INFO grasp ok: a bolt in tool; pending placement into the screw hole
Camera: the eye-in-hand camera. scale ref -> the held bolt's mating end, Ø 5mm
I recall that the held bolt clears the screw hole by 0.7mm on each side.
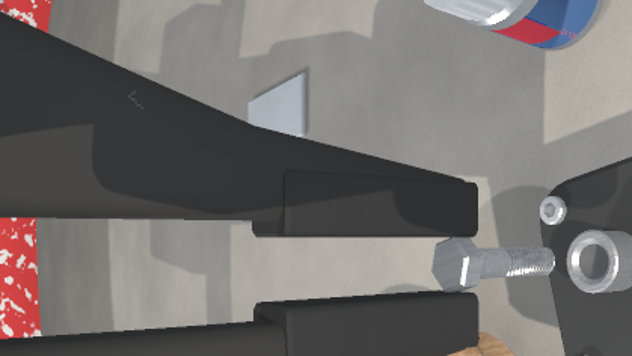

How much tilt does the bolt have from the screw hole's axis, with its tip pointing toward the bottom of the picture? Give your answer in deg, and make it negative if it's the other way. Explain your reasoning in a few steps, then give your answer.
Tip at [545, 260]
20 mm back along its center line: [460, 264]
If it were straight, that would be at [464, 262]
The difference has a component of 2.0 px toward the bottom of the picture
At about 6.58 px/mm, that's 2.0 / 6.58 = 0.3 mm
Its tail end leans asin(0.3 / 20) = 1° that way, so its tip points toward the top of the picture
Answer: -1
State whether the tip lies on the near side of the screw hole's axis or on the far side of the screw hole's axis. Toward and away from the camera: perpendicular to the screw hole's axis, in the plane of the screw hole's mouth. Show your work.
Tip at [545, 260], screw hole at [590, 261]
Gap along the axis ≈ 7.5 mm
Pushed straight in, it lands at [570, 260]
Its miss has a component of 19.9 px to the far side
Scale that way ≈ 4.51 px/mm
Offset = 19.9 / 4.51 = 4.4 mm
Answer: far side
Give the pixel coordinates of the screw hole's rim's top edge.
[590, 243]
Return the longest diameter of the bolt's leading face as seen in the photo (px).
28 px
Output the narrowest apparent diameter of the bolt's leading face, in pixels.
21 px
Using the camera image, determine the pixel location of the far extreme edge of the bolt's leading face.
[534, 261]
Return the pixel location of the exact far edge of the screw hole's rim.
[576, 261]
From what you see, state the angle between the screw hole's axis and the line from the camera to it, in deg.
35°
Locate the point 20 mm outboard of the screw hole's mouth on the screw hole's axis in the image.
[518, 263]
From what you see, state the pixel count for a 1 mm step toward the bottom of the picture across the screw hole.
5.6
